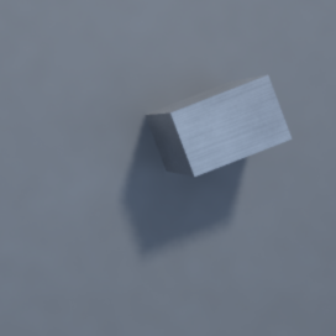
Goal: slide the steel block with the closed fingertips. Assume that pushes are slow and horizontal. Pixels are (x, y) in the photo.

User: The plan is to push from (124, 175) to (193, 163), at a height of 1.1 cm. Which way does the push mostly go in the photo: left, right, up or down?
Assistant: right

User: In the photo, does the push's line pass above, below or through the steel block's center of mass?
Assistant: Below it

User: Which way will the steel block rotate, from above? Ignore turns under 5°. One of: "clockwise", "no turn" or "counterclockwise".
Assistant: counterclockwise
